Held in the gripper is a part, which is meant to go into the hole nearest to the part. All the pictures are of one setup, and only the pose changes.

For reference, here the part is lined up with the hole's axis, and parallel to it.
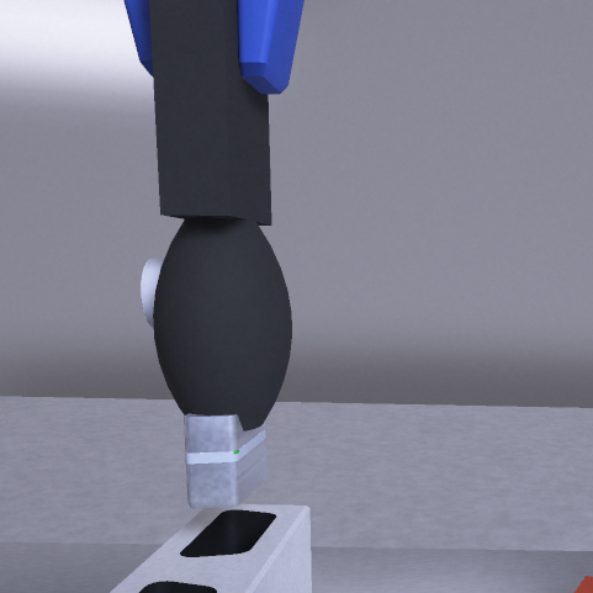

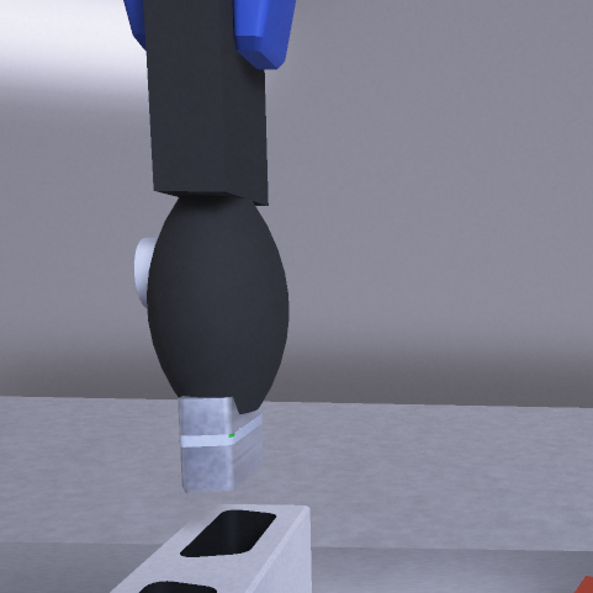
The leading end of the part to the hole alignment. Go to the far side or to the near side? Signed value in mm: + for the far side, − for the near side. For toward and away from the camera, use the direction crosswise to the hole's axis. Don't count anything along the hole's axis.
2.0

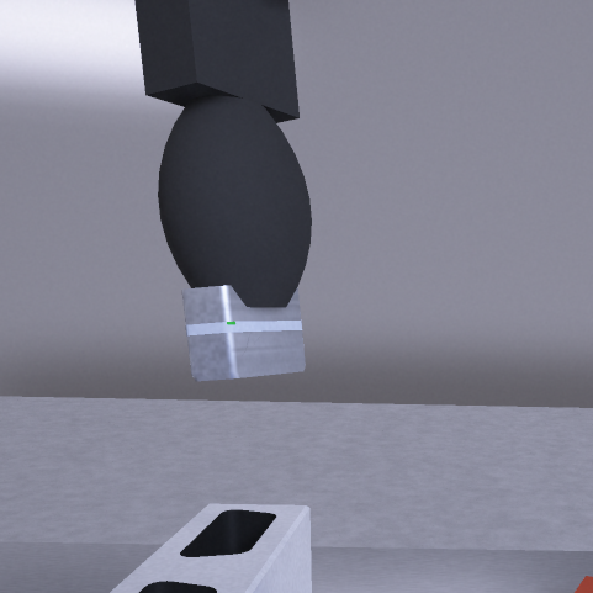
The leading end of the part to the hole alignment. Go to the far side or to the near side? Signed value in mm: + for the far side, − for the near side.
-3.9

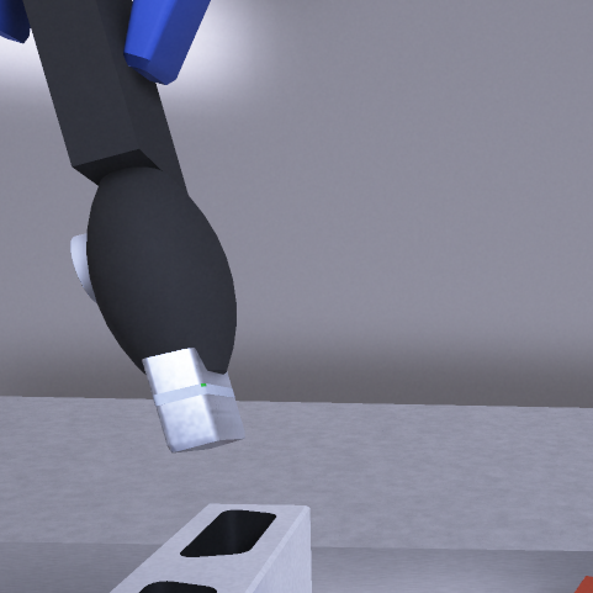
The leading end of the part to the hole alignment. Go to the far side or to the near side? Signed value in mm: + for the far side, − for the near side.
1.8

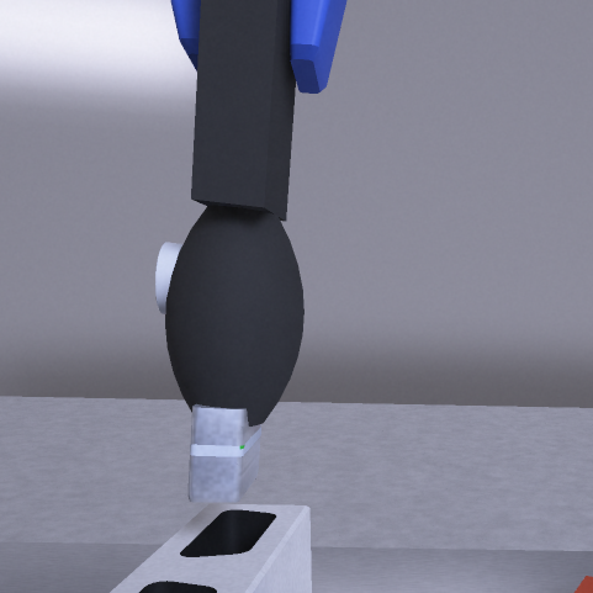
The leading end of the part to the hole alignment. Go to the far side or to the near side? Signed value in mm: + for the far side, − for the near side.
2.8

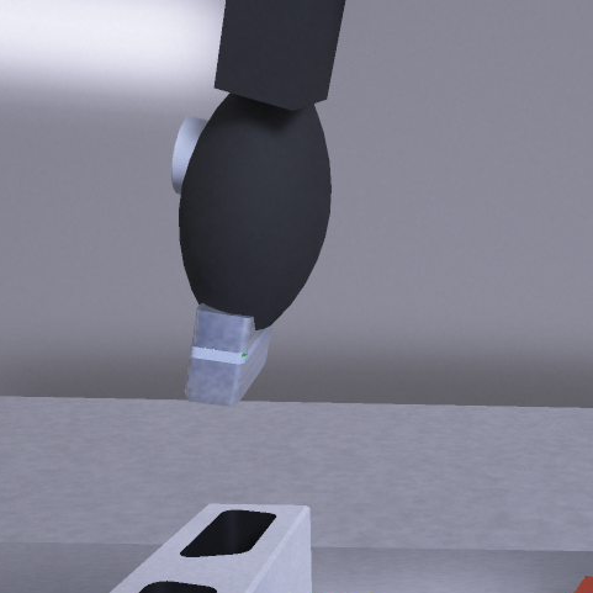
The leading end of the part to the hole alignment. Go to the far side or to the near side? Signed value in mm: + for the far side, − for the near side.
2.4

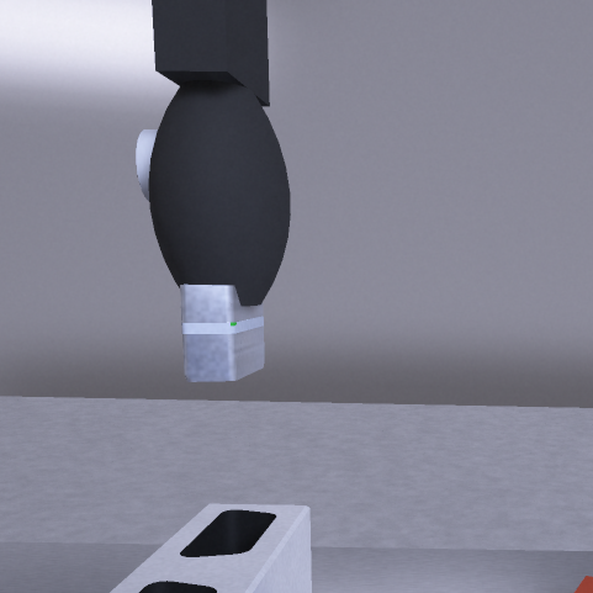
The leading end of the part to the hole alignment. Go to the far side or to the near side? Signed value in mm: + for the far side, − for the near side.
-1.2

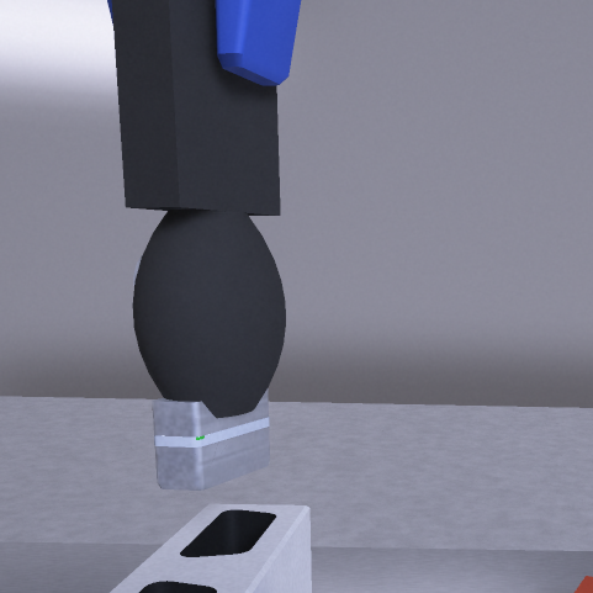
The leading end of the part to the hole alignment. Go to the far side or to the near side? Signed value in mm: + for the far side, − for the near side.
-4.8
